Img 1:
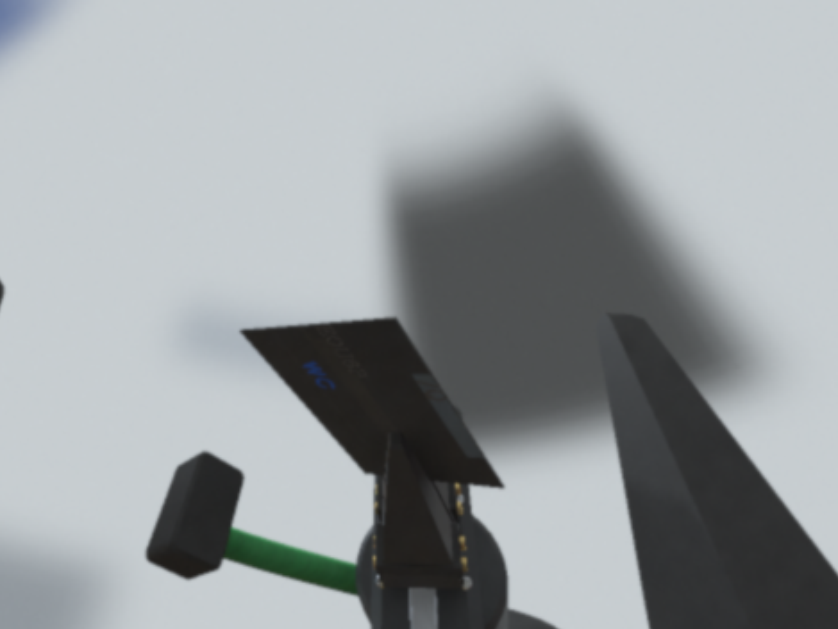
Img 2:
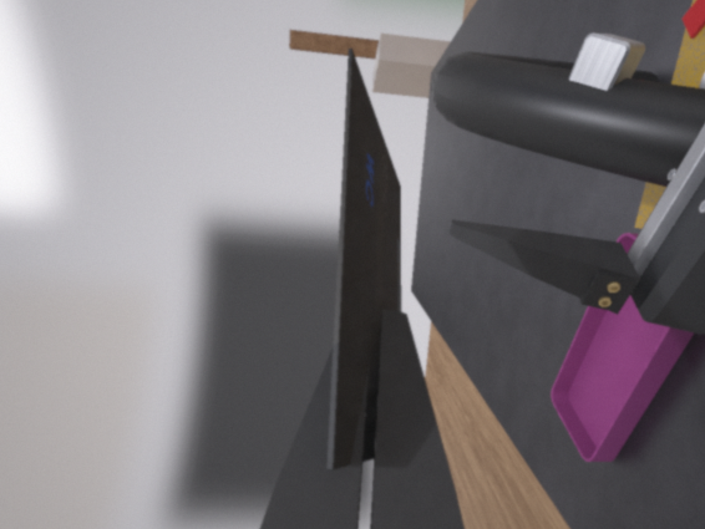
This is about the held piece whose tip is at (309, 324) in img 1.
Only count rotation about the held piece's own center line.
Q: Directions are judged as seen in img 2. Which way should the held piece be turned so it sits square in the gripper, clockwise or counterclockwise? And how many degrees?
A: Clockwise, 16°

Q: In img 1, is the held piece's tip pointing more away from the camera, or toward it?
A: Toward
